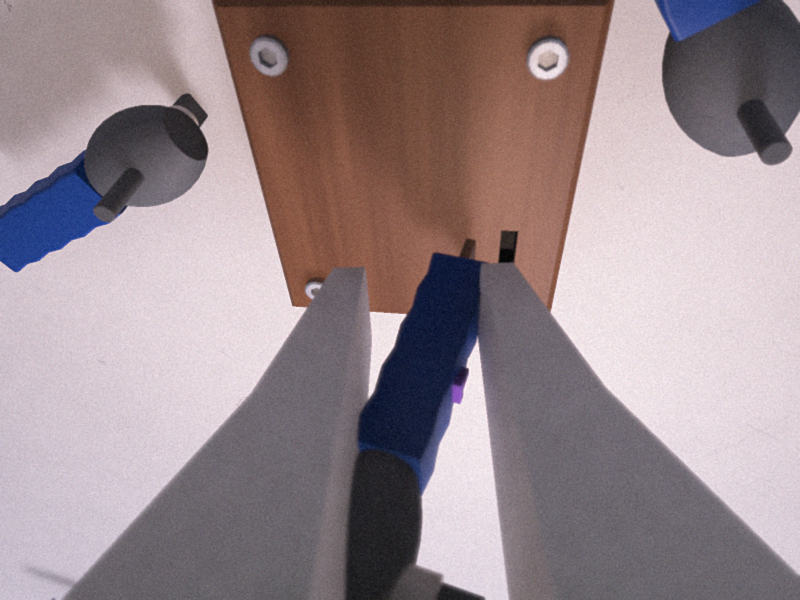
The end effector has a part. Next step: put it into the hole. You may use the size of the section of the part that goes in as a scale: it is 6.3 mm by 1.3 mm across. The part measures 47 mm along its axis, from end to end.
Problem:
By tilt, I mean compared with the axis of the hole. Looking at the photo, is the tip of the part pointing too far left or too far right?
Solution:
It's pointing too far right.

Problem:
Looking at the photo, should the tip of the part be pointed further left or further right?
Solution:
It should be pointed further left.

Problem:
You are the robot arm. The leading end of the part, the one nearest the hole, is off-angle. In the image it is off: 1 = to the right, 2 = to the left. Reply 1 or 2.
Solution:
1

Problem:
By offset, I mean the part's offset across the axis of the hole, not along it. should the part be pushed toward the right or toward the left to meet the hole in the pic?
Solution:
toward the right

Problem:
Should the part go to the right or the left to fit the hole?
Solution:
It should go to the right.
